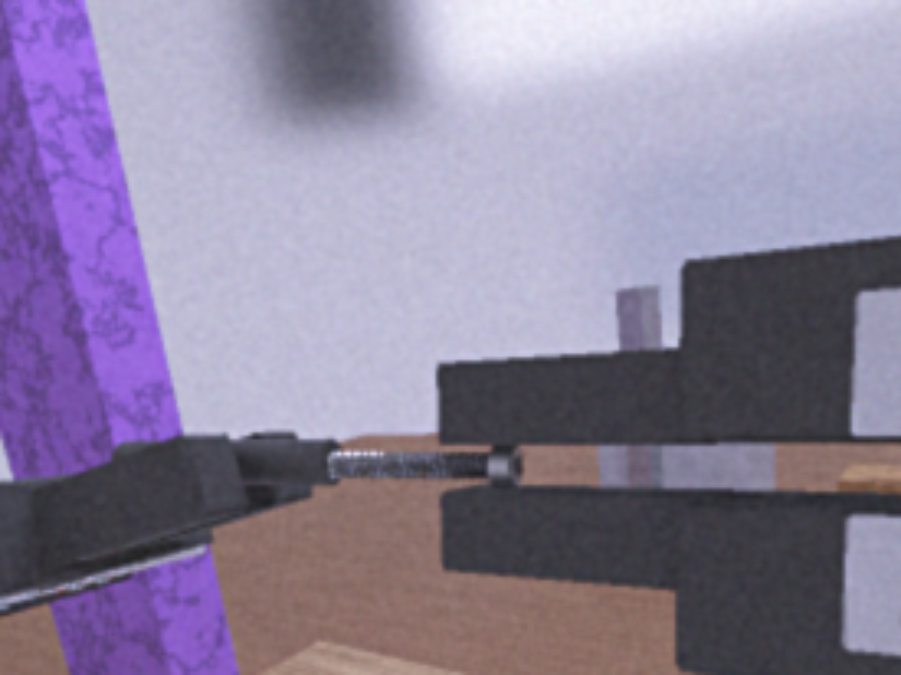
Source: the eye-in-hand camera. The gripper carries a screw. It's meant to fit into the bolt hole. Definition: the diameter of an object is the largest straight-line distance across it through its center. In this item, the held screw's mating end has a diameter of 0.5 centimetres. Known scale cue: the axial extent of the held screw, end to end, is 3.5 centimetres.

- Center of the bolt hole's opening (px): [332, 462]
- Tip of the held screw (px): [333, 465]
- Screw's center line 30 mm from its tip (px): [487, 466]
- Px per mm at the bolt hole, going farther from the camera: 2.8
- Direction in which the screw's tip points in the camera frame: [-0.94, -0.02, 0.35]
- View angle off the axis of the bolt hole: 59°
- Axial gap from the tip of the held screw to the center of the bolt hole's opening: 3 mm
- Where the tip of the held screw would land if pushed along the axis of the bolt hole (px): [320, 465]
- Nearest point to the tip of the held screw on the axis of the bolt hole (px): [344, 462]
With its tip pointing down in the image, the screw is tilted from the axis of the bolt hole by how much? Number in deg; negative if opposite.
0
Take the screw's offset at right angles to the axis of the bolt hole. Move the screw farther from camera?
Yes
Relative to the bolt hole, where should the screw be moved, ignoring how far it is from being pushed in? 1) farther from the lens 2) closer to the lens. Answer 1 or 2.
1
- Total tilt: 0°
